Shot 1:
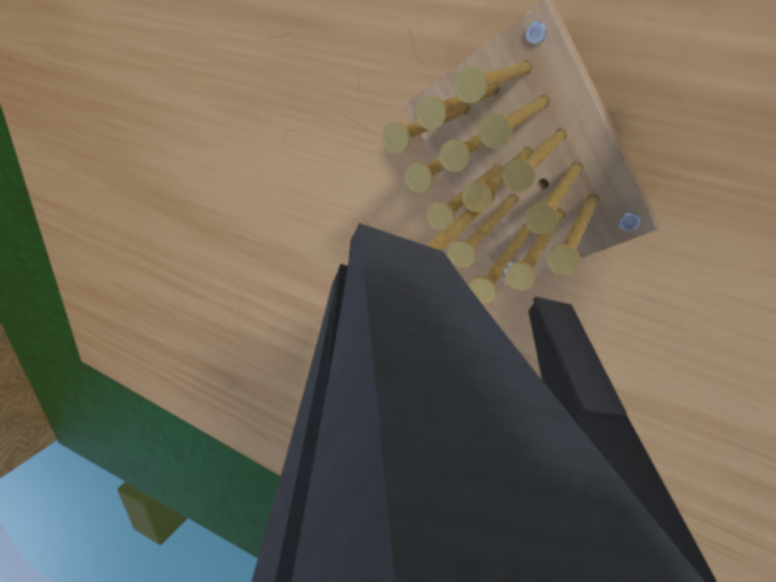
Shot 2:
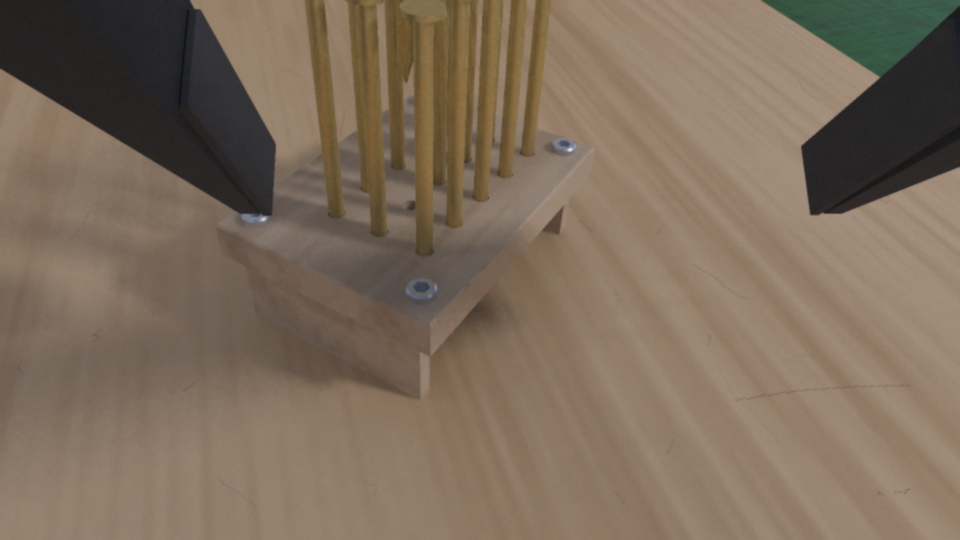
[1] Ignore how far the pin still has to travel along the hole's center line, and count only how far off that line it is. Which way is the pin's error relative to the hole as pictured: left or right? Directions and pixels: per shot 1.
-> Left
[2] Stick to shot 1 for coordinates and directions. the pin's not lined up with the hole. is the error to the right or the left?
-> to the left
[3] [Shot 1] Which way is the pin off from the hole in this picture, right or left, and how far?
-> Left, 8.4 mm
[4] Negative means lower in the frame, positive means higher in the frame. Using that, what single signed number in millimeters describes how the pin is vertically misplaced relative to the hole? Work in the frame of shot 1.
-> +2.5 mm
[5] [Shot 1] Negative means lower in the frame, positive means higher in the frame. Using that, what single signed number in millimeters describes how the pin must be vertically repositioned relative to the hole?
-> -2.5 mm
